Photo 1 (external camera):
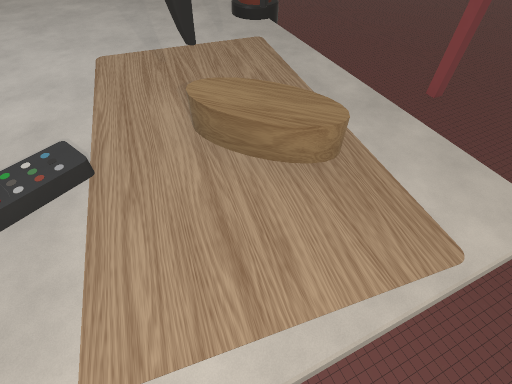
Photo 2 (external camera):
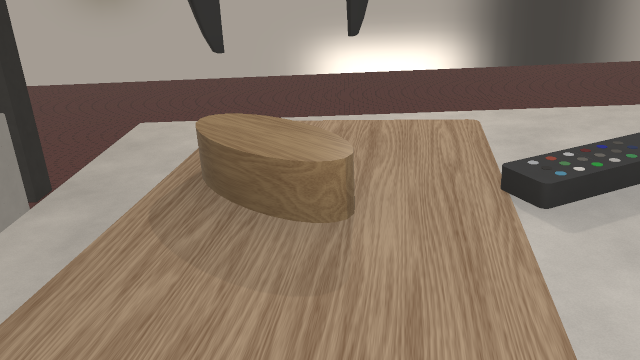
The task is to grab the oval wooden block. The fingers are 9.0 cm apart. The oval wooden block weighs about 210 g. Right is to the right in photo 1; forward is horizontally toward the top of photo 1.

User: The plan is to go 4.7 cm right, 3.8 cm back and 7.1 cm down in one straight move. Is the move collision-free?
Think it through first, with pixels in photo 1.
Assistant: Path of the gripper's tip: (232, 23) to (289, 129)
Height above the table: 10.3 cm to 3.3 cm
After 8.3 cm, a finger hits the oval wooden block at (307, 96).
Answer: No
